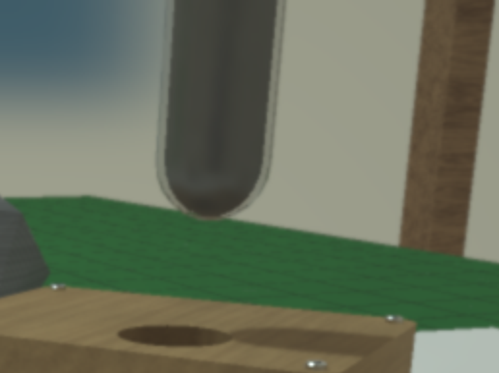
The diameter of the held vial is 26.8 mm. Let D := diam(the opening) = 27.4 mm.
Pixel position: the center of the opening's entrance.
[174, 335]
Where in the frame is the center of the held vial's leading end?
[208, 219]
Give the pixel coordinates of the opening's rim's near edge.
[173, 346]
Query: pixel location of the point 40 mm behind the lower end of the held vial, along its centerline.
[222, 40]
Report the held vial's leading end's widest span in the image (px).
23 px
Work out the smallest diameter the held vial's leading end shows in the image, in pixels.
3 px
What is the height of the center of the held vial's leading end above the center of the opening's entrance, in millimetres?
26.7 mm
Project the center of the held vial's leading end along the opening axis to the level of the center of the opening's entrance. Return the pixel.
[202, 330]
